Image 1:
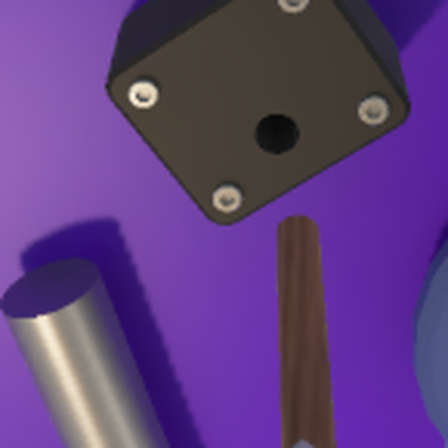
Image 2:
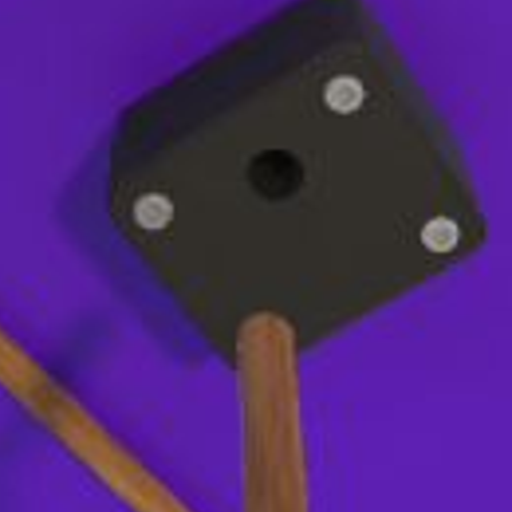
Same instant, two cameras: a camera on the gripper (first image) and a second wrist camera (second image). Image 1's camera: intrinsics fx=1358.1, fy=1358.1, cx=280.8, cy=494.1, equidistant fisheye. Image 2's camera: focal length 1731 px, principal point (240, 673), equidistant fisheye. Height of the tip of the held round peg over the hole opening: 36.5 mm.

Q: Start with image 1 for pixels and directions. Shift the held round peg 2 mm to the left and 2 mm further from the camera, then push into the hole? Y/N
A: Yes. It's already straight, so go ahead.
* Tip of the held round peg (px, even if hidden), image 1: (297, 231)
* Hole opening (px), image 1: (276, 134)
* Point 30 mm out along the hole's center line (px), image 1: (279, 224)
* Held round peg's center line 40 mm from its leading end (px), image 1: (306, 407)
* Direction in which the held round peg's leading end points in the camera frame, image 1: [-0.02, -0.64, 0.76]
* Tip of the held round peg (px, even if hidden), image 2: (264, 334)
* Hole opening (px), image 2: (275, 175)
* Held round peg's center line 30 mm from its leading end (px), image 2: (273, 493)
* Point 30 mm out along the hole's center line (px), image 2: (284, 285)
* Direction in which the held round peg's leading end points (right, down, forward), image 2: [-0.02, -0.64, 0.76]
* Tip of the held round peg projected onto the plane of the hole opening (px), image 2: (256, 193)
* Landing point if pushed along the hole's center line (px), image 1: (291, 119)
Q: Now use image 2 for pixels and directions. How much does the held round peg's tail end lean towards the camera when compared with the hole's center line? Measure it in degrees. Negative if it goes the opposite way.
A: 0
